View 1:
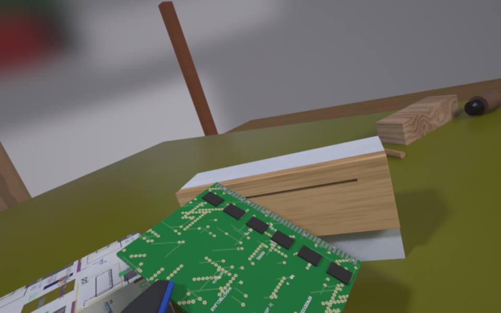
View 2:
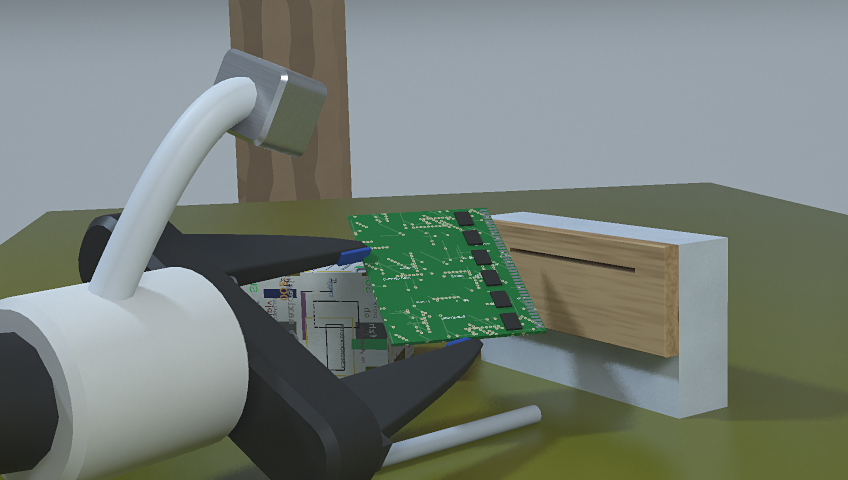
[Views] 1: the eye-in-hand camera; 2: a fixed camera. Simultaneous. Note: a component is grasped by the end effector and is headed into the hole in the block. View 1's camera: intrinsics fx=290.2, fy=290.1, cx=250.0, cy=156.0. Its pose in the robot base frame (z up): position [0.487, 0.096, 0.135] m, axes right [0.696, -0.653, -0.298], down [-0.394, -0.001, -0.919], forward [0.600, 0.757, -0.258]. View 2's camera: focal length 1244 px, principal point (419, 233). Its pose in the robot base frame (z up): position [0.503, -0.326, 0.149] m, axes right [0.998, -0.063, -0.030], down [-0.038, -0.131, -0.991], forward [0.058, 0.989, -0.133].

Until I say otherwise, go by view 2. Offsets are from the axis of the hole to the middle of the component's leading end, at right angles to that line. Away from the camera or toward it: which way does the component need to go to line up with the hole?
away
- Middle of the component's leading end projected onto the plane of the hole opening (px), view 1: (290, 189)
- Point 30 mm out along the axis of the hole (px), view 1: (276, 217)
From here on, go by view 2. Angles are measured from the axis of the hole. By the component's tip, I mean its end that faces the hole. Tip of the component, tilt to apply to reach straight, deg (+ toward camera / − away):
-18°
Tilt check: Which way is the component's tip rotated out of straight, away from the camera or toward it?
The tip is rotated 18° toward the camera.
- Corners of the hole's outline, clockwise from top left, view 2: (511, 247), (632, 267), (632, 273), (511, 252)
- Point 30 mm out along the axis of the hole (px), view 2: (515, 267)
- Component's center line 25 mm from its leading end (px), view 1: (255, 248)
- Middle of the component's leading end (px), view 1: (280, 218)
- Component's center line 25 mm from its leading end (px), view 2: (459, 270)
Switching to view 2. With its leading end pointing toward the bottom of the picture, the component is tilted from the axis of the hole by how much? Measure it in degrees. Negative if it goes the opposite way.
4
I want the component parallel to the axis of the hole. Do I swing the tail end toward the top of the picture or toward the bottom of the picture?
Down
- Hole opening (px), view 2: (568, 259)
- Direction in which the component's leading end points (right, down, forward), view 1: [0.55, -0.38, 0.75]
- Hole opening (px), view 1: (286, 191)
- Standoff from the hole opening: 33 mm
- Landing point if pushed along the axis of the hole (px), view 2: (573, 258)
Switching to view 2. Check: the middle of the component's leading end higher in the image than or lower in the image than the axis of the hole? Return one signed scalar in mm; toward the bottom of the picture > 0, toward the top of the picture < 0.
0
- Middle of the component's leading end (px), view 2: (514, 266)
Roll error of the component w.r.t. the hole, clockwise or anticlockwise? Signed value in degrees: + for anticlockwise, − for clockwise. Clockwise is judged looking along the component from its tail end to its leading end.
-30
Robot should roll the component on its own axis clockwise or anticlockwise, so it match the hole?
anticlockwise
